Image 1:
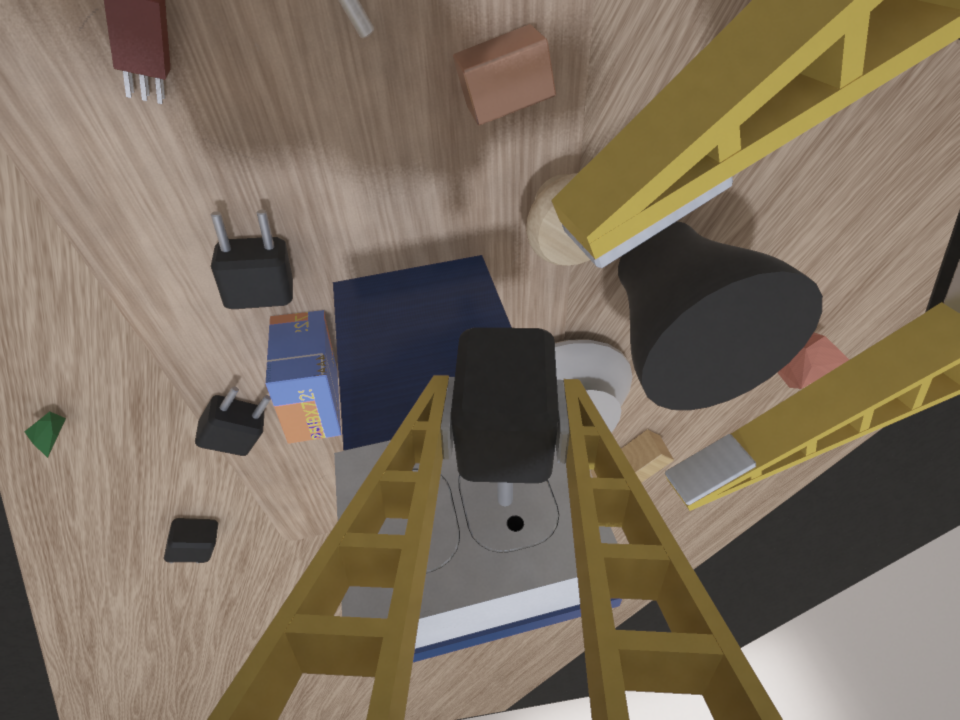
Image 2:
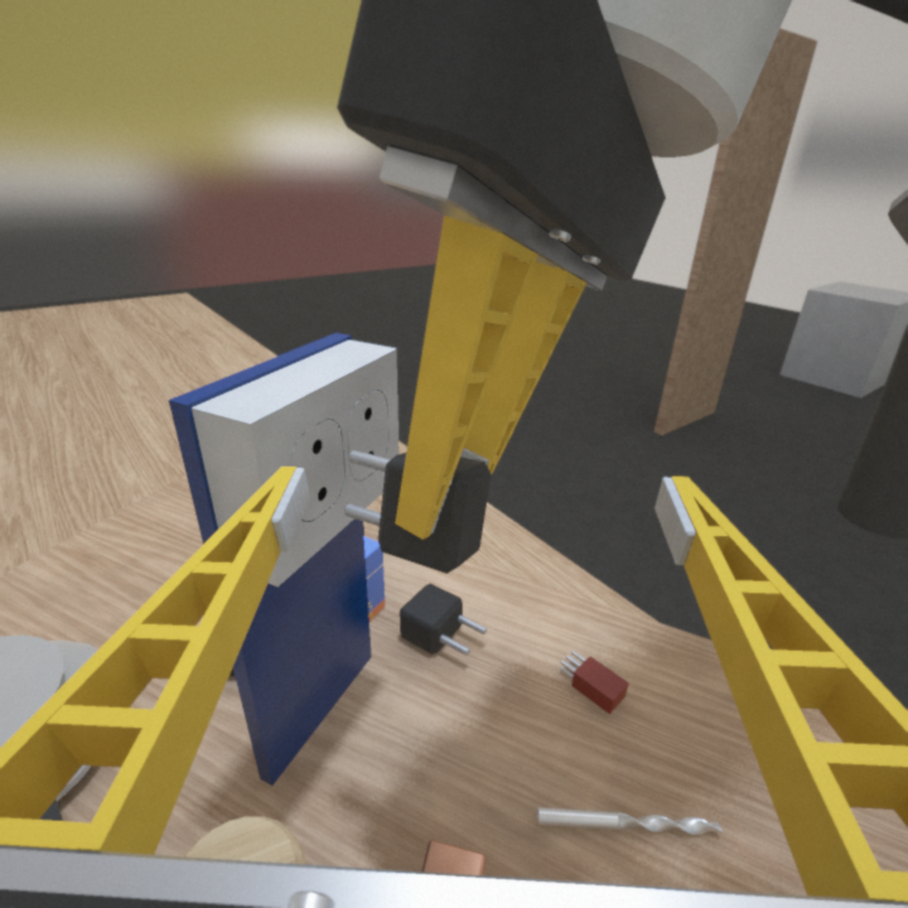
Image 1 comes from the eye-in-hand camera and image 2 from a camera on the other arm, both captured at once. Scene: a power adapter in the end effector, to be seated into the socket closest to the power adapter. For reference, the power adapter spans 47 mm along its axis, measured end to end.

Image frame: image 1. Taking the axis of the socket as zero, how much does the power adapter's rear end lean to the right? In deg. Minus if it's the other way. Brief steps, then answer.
Tip at (505, 471)
30 mm back along its center line: (505, 410)
If it were straight, that would be at (503, 408)
The difference has a component of 2.1 px to the right
At about 3.88 px/mm, that's 2.1 / 3.88 = 0.5 mm
Its rear end leans asin(0.5 / 30) = 1° that way, so its tip points to the left
=> +1

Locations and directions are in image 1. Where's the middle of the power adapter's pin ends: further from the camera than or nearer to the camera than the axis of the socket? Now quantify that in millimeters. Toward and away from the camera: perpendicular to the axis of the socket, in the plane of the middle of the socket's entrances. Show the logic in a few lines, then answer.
Image 1: tip at (505, 471), socket at (507, 496)
Image 2: tip at (349, 483), socket at (319, 470)
Let g be the gap along the axis, d the offset away from image 1's camera, and s the offset to the right in image 1
s ≈ -0.1 mm
In image 1 it looks 7.2 mm out along the axis: 0.49 g + 0.87 d = 7.2
In image 2 it looks 10.6 mm out along the axis: 0.82 g + 0.23 d - 0.52 s = 10.6
Solving: g = 12.5 mm, d = 1.2 mm
=> 1.2 mm further

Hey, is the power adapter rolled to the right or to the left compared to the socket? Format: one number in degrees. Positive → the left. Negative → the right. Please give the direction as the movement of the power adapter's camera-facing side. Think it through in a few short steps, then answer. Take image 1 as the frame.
Across its tip, its midline runs from (498, 470) to (512, 471)
Matched to the socket, that would run from (499, 472) to (512, 469)
So it's rolled about 16° to the left
=> +16
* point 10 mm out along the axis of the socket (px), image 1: (506, 479)
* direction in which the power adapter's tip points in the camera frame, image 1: [0.04, 0.68, 0.74]
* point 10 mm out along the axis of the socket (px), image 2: (343, 477)
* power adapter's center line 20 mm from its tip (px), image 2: (399, 497)
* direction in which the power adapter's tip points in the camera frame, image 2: [-0.90, -0.21, 0.39]
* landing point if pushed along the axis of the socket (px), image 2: (319, 474)
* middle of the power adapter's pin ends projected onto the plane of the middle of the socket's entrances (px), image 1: (506, 492)

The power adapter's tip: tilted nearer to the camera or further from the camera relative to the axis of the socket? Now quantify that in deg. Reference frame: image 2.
1 degree further
